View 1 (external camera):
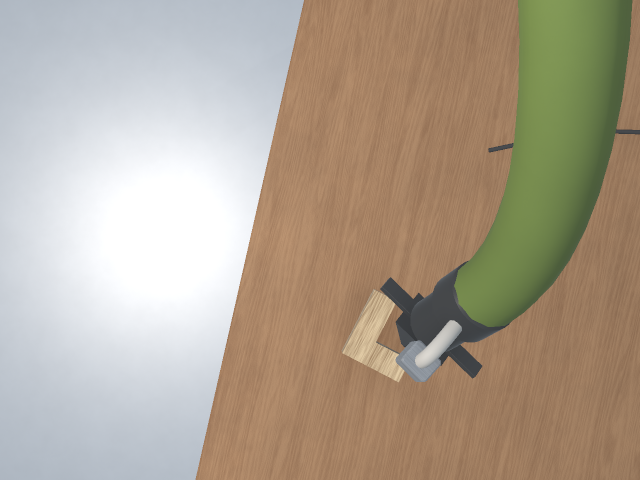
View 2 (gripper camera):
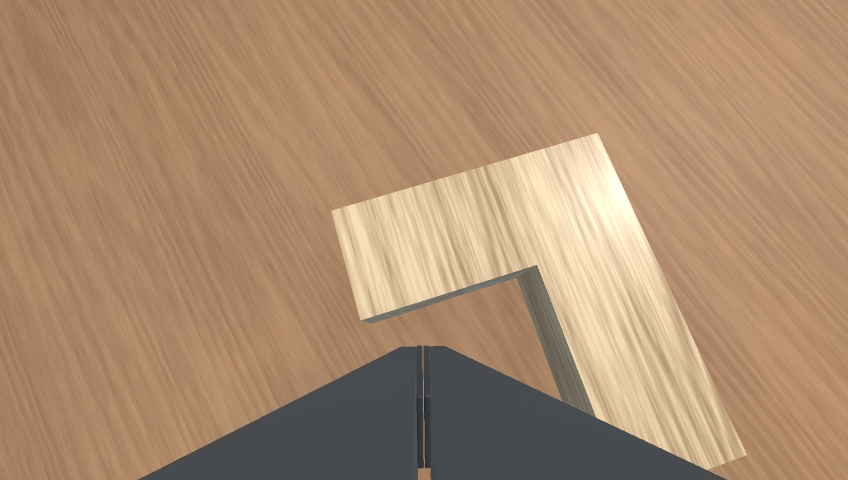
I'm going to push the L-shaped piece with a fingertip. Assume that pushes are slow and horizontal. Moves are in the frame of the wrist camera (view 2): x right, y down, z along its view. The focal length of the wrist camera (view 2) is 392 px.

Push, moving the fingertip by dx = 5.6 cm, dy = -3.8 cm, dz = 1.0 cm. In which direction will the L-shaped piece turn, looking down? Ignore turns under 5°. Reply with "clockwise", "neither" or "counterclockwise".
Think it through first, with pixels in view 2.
The push goes from [423, 378] to [651, 208].
In view 2, it goes mostly right.
The center of mass is at [534, 280].
The push's line passes below the center of mass.
Pushing right, below the center of mass, turns it counterclockwise.
Answer: counterclockwise
